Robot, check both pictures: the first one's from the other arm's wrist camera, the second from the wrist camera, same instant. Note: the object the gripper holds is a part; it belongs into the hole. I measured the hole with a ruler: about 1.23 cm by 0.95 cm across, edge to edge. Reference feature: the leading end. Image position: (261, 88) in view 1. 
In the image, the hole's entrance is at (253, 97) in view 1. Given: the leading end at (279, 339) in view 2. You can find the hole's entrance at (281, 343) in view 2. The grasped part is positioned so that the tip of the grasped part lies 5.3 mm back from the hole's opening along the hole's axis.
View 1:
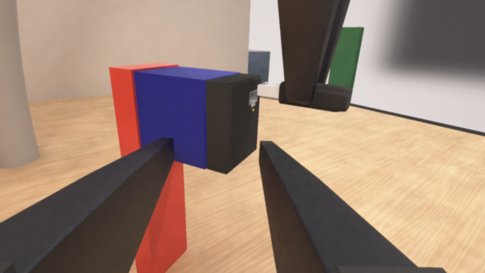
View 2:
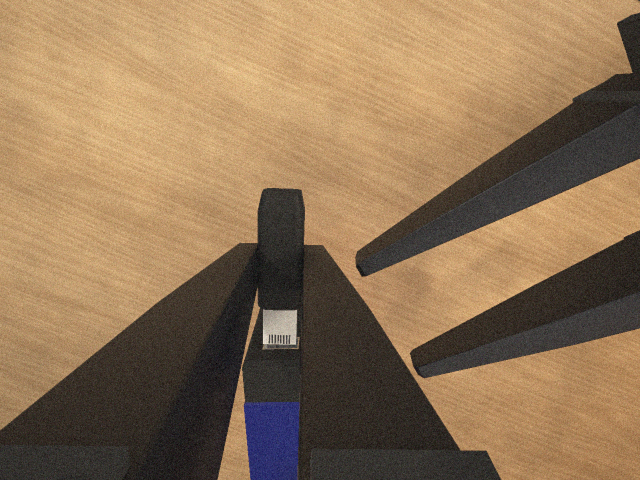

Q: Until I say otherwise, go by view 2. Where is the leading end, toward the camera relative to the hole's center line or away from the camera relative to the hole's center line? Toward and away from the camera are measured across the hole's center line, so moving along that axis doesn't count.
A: toward

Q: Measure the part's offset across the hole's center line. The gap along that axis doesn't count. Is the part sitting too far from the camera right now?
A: No
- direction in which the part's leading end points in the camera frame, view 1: [-0.86, -0.20, 0.46]

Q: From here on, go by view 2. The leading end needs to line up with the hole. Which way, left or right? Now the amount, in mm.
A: right, 0.5 mm
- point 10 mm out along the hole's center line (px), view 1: (267, 99)
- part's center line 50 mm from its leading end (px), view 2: (281, 203)
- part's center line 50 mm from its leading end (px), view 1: (341, 99)
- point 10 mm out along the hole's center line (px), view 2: (280, 319)
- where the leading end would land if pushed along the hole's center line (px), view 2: (280, 352)
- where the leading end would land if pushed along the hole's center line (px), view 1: (253, 87)

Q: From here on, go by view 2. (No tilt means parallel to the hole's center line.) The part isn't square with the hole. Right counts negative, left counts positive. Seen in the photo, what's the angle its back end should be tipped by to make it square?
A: 3°

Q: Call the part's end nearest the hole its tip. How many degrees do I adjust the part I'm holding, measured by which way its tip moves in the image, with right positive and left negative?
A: 3°
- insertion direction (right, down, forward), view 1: [-0.89, -0.19, 0.41]
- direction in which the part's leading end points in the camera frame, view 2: [-0.04, 0.95, 0.31]

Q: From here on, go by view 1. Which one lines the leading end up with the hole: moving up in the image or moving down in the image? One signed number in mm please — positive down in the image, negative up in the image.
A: 6.1

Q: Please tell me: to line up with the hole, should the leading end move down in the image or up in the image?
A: down
